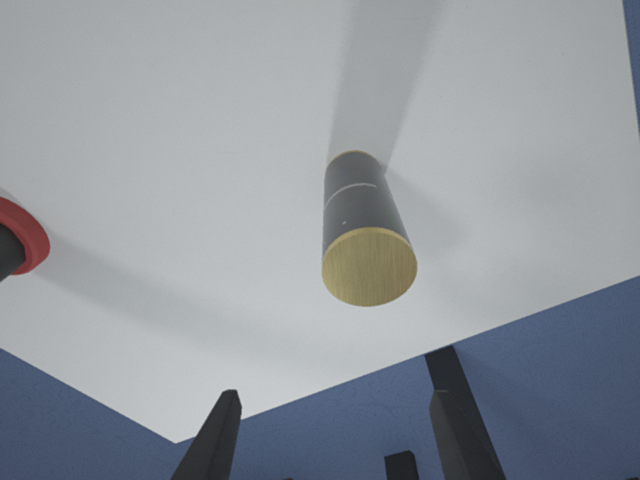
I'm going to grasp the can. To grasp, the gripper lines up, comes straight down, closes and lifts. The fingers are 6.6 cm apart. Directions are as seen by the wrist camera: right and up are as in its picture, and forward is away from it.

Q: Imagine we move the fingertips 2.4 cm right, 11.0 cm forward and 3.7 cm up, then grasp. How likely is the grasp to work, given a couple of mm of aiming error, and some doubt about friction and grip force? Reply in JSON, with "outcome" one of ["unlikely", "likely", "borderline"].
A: {"outcome": "borderline"}

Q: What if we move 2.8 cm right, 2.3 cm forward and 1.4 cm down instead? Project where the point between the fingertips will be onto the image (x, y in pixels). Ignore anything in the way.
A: (397, 405)

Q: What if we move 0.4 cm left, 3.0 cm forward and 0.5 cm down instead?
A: (323, 375)
